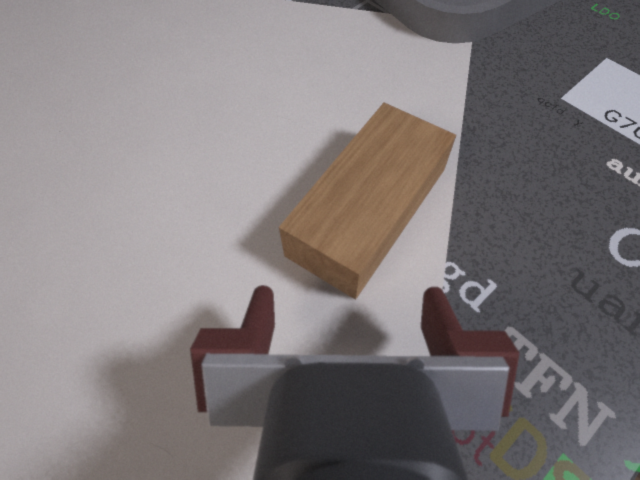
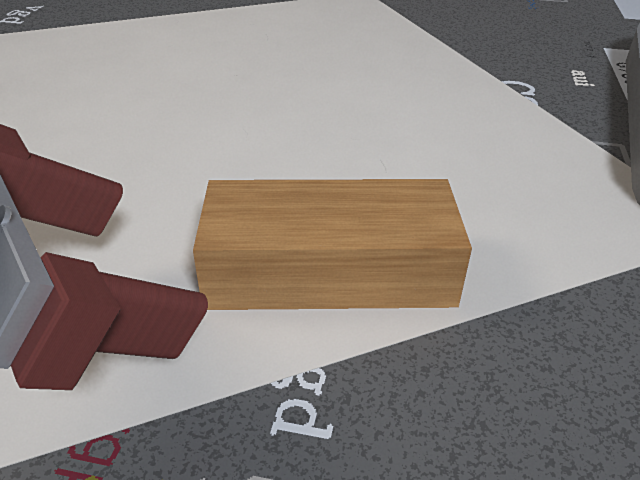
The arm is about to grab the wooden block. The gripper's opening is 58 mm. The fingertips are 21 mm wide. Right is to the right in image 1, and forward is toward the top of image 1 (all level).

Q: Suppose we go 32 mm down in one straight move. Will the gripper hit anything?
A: Yes
